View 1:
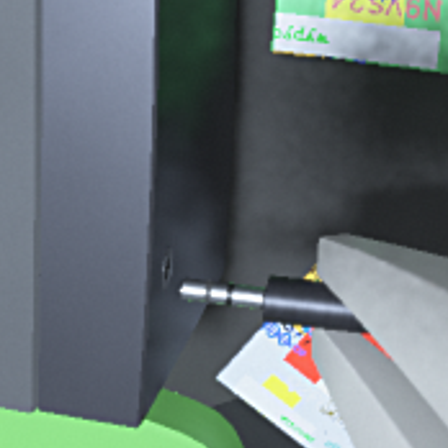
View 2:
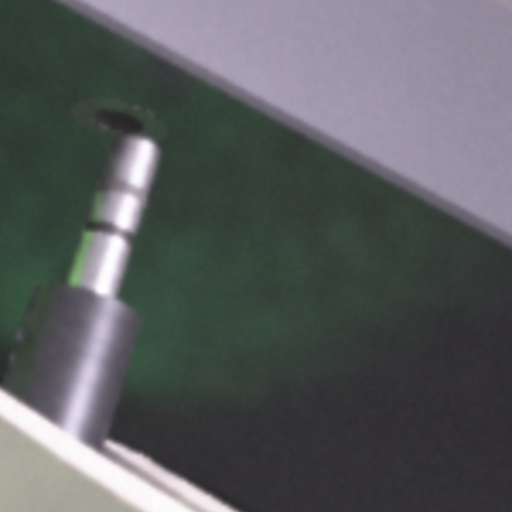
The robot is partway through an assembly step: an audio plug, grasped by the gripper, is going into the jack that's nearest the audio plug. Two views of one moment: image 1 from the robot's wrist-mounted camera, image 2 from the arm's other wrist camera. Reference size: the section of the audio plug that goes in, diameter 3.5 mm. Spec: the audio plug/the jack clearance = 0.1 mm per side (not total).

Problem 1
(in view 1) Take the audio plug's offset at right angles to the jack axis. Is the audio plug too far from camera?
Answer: No
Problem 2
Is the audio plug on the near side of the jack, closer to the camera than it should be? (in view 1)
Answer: Yes
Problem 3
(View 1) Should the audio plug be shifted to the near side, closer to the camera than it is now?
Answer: No
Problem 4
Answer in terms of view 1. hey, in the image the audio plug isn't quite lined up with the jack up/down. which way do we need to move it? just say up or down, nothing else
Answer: up
